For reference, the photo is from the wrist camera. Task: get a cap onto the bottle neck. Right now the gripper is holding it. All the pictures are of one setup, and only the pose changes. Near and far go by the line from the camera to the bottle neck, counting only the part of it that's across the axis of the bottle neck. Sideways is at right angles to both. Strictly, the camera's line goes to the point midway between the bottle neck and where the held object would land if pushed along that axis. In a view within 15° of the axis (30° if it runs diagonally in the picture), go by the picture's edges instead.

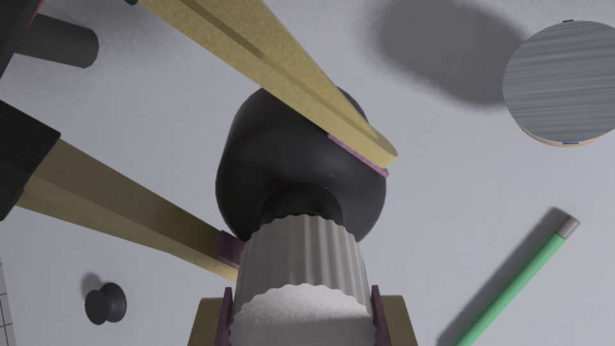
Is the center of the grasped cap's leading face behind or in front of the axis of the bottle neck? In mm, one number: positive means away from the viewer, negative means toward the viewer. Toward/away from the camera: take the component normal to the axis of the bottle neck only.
0.0

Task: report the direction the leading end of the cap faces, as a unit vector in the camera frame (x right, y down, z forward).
[-0.02, -0.49, 0.87]

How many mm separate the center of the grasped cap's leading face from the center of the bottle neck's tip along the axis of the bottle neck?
6.2 mm

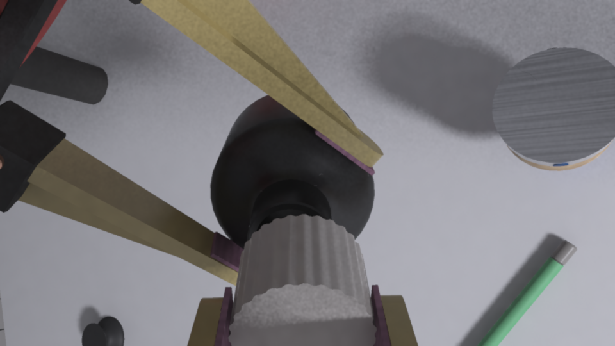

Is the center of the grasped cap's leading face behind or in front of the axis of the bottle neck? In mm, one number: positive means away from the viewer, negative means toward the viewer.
-0.1

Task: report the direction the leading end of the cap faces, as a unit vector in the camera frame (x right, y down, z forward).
[-0.02, -0.49, 0.87]

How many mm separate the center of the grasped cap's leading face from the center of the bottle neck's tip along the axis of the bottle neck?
10.9 mm

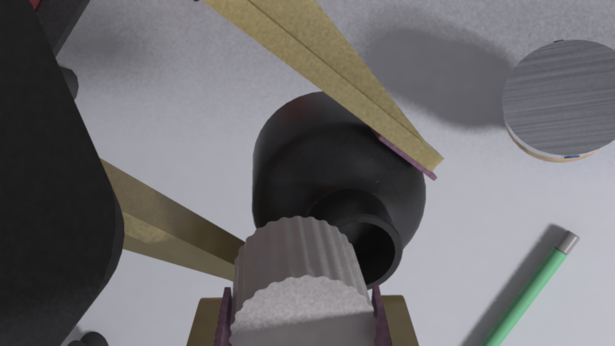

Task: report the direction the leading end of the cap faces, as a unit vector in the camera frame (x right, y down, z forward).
[-0.10, -0.41, 0.91]

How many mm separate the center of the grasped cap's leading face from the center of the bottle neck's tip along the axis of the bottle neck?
0.1 mm

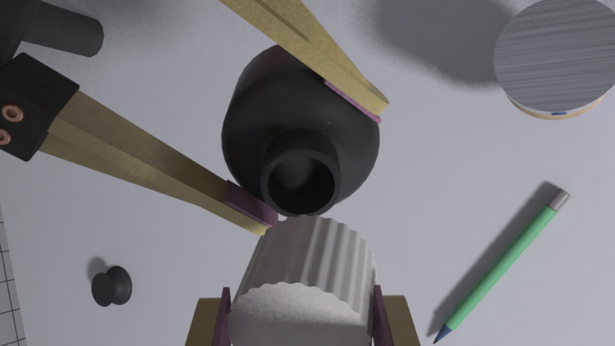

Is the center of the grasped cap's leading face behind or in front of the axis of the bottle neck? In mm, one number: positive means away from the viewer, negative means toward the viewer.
7.9

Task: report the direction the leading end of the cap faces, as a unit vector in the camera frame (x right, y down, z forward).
[0.17, -0.48, 0.86]

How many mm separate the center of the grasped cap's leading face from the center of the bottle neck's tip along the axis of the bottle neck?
23.3 mm

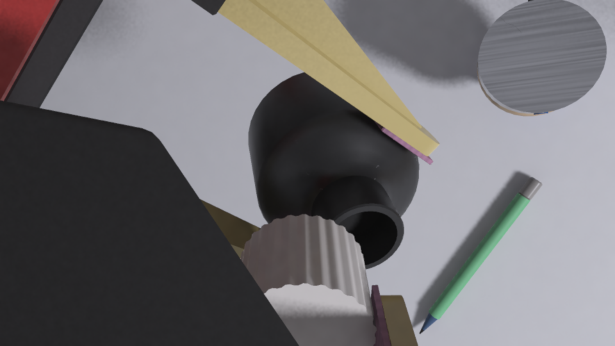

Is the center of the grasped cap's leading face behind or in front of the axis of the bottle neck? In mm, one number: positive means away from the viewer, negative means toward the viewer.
-6.4

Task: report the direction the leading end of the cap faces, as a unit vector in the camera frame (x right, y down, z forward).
[-0.02, -0.49, 0.87]

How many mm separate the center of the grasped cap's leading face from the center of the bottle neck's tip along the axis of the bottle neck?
8.1 mm

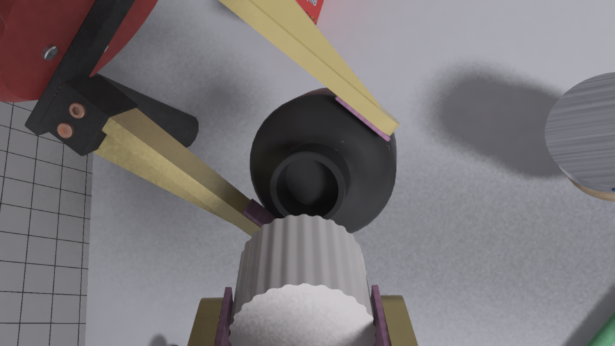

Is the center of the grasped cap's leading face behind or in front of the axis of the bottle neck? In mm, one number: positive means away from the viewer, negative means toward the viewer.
7.4

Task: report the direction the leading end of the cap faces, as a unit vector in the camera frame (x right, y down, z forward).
[-0.02, -0.49, 0.87]

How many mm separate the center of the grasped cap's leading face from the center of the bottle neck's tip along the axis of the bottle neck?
27.6 mm

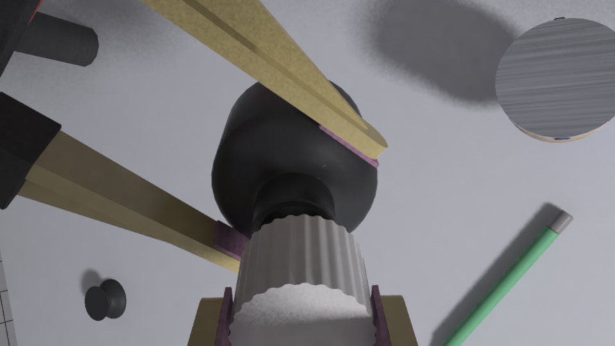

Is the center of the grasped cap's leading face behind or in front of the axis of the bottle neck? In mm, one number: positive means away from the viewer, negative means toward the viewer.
0.3

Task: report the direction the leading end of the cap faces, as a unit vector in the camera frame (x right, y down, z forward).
[-0.01, -0.48, 0.88]

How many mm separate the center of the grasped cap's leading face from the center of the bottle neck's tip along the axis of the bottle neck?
11.1 mm

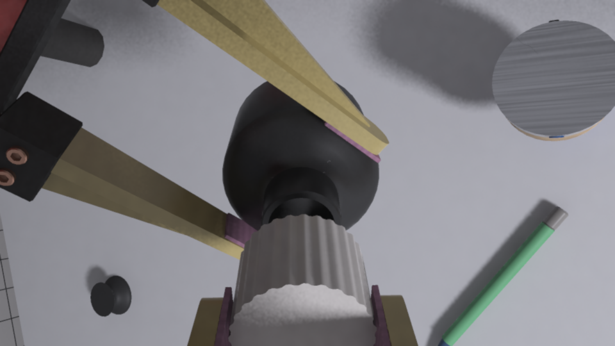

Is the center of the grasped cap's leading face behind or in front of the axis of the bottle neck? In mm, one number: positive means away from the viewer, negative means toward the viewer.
-2.6

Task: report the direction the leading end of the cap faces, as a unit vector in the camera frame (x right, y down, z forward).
[-0.02, -0.49, 0.87]

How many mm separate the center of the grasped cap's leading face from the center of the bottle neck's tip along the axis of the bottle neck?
19.2 mm
